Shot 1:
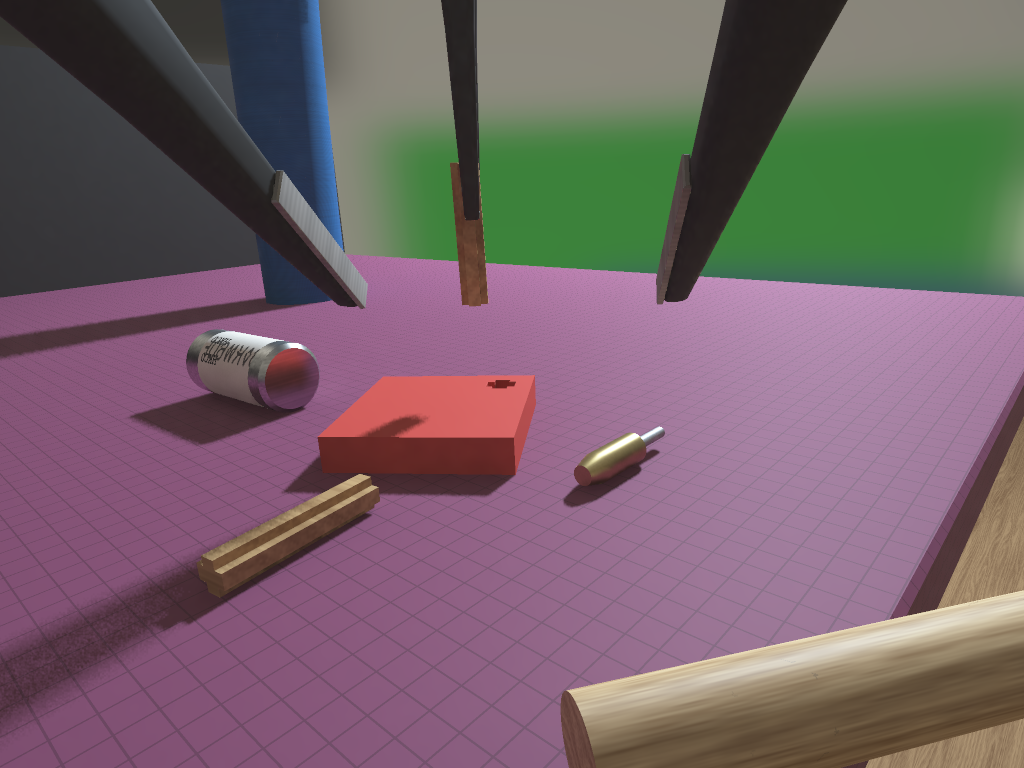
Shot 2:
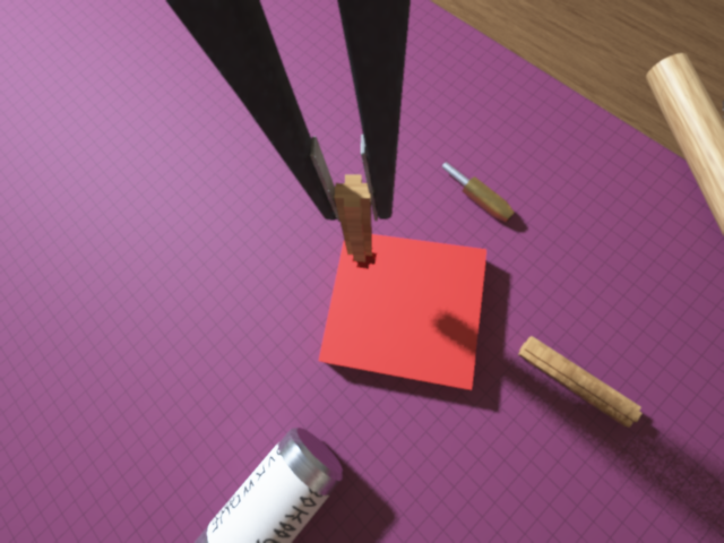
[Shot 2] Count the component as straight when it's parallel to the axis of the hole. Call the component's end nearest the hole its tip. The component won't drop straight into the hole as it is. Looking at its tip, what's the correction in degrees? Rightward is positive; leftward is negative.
+4°

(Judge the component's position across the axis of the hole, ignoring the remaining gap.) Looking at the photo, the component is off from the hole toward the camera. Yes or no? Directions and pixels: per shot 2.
Yes

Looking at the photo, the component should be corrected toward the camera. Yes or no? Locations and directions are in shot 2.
No

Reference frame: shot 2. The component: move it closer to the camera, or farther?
Farther

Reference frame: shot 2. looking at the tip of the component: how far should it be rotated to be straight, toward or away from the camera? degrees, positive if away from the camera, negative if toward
-2°

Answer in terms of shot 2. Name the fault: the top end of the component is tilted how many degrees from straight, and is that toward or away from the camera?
2 degrees toward the camera

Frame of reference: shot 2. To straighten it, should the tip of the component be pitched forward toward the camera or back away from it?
The tip should be pitched forward toward the camera.

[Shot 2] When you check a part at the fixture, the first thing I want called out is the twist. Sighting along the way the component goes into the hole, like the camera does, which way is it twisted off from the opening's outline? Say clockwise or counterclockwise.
counterclockwise

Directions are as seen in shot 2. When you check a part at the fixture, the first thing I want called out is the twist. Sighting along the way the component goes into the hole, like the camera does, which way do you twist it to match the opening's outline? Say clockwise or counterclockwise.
clockwise

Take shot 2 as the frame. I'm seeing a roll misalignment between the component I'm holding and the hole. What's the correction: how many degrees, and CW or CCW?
9° CW
